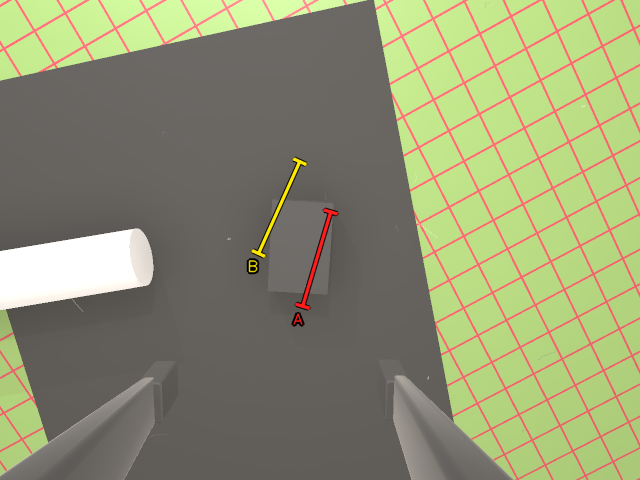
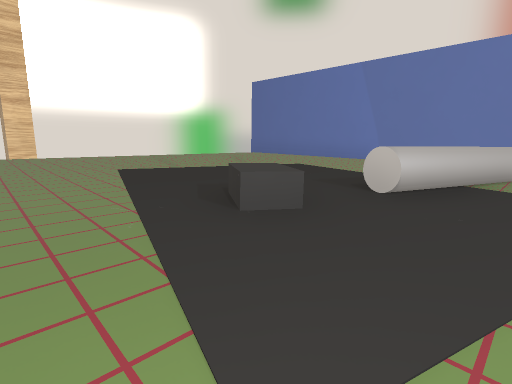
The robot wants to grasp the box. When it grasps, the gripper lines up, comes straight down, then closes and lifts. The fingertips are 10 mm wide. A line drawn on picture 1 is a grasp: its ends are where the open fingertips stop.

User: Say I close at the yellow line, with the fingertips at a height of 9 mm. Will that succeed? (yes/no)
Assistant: no
